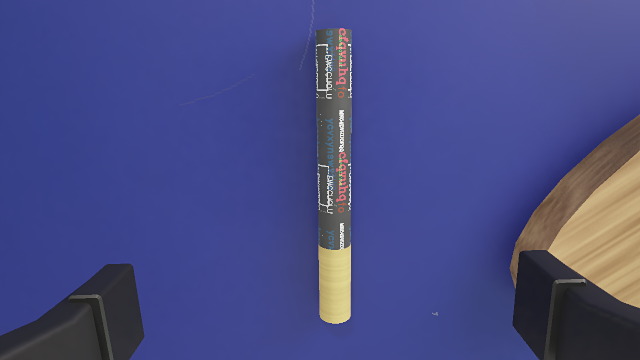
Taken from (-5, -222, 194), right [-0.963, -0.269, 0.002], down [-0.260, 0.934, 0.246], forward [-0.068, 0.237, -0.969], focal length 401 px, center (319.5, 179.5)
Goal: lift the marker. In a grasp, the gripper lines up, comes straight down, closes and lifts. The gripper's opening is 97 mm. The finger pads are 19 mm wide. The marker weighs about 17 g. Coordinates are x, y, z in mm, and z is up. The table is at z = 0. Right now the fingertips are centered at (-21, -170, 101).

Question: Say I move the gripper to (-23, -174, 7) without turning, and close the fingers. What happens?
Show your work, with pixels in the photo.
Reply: Open fingertips: (228, 191) and (428, 184)
Their height above the table: 7 mm
Way in: clear.
The fingers overlap it by 9 mm from their tips.
Width at the pads: 15 mm
Once gripped, the pads press on it head-on.
Weight: about 17 g
Center of mass: (334, 185), 1 mm horizontally from the middle of where it's gripped
The pads can hold that.
Answer: It's held firmly, and lifts cleanly.

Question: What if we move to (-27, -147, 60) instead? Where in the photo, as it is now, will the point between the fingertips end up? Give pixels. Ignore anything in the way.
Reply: (322, 295)

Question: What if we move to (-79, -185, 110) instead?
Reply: (578, 319)

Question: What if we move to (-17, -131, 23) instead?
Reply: (291, 278)

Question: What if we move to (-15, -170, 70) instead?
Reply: (305, 241)

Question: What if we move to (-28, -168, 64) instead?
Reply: (342, 250)

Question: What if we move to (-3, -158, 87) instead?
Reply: (255, 290)

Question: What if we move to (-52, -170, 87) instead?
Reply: (425, 296)
